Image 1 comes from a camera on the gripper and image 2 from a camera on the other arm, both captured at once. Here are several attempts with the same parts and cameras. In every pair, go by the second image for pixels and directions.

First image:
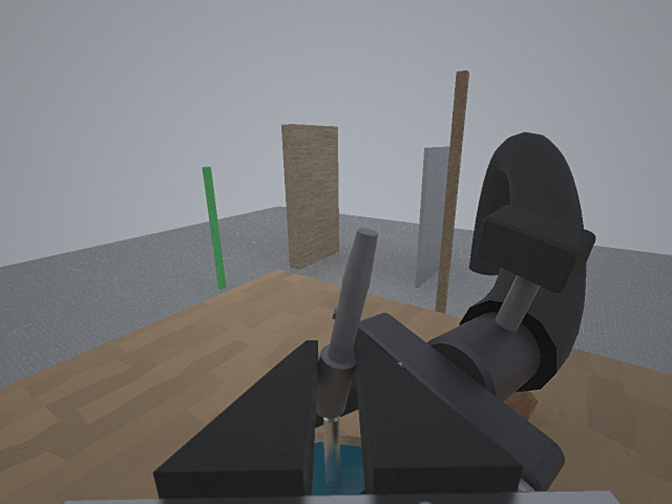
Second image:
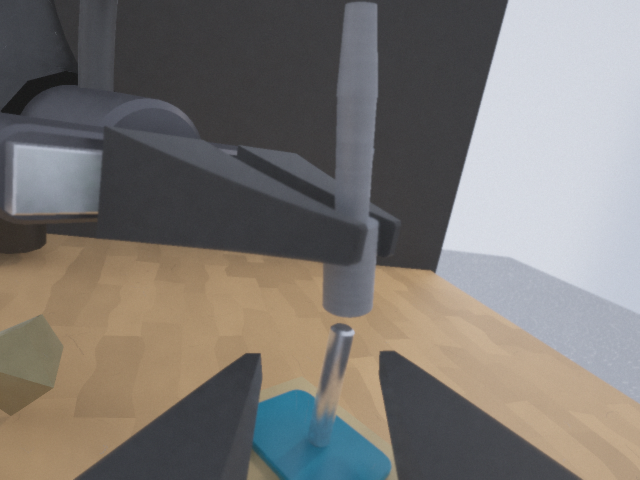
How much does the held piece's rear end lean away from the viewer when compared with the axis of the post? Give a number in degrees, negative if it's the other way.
-8.1

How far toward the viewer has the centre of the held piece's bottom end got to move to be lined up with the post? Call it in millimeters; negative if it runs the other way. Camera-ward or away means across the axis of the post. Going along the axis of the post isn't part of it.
1.6

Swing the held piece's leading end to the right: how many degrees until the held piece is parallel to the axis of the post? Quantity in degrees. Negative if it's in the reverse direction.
-8.7

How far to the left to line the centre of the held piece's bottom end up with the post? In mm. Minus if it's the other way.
-0.2

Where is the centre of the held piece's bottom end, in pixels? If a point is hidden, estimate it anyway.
(347, 305)

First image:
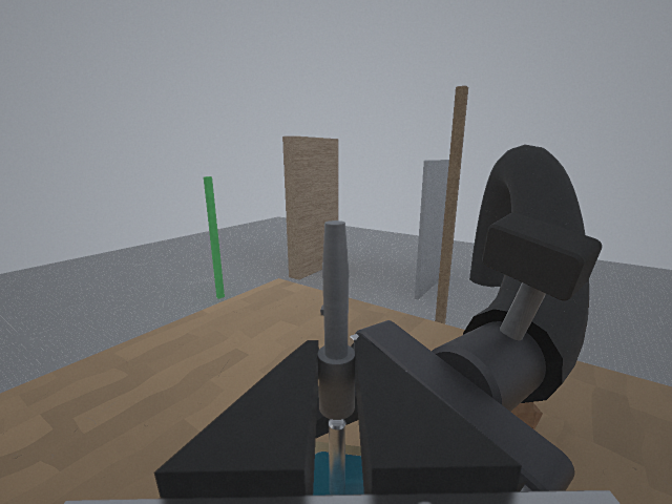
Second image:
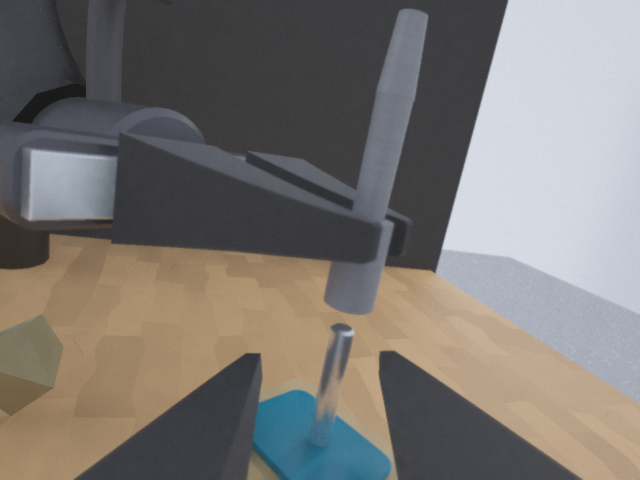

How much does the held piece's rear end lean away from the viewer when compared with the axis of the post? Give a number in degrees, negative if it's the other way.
0.3

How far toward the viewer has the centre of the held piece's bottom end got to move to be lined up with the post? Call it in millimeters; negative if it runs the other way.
0.1

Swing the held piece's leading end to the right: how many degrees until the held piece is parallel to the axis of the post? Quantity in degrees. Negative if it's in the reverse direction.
0.2

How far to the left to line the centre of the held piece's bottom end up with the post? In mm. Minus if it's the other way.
0.0

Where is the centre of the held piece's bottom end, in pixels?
(348, 304)

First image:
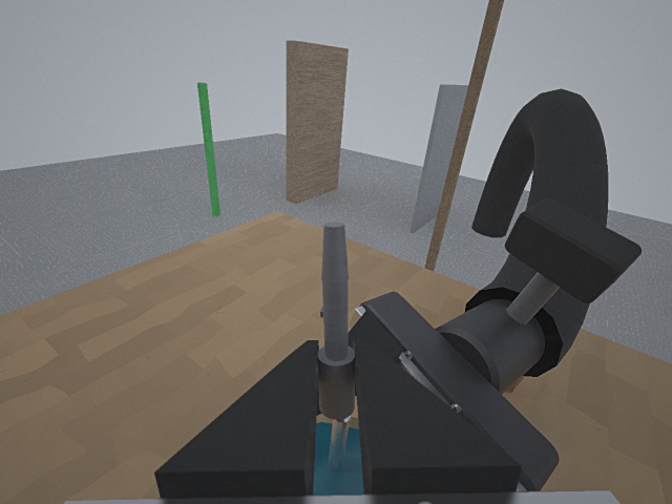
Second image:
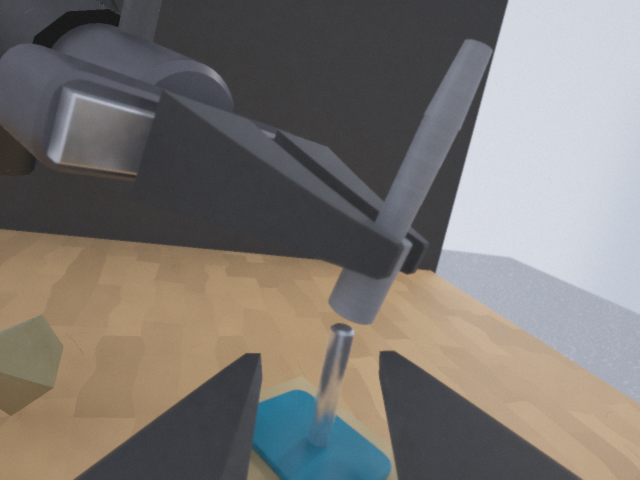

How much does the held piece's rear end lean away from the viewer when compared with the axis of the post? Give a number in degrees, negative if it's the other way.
-0.8

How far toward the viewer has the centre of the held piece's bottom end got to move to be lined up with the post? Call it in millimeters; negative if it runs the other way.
2.2

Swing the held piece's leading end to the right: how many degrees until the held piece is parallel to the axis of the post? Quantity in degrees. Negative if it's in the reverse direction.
12.2

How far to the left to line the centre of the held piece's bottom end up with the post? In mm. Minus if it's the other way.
1.0

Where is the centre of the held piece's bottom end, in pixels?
(350, 310)
